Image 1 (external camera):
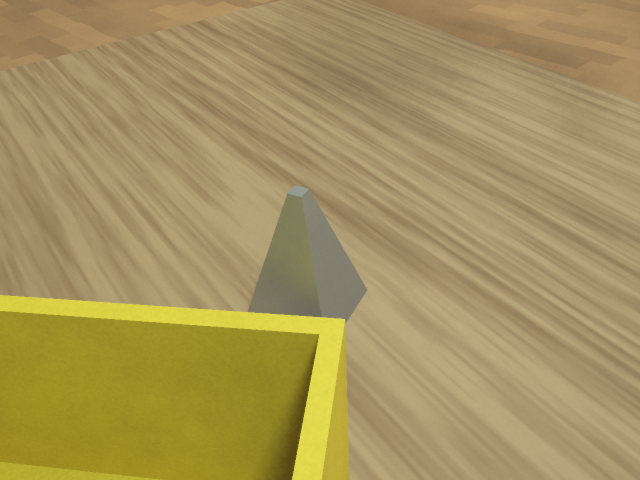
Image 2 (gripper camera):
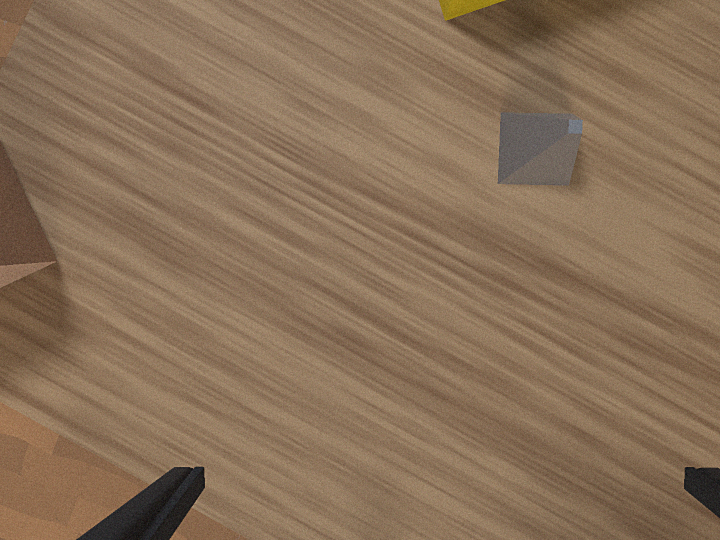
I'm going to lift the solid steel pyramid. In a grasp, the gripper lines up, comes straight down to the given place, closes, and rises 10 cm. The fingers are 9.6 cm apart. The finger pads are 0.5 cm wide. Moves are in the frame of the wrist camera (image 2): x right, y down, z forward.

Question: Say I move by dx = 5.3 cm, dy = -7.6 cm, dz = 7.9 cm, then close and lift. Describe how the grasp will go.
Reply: The fingers miss it, and close on air.
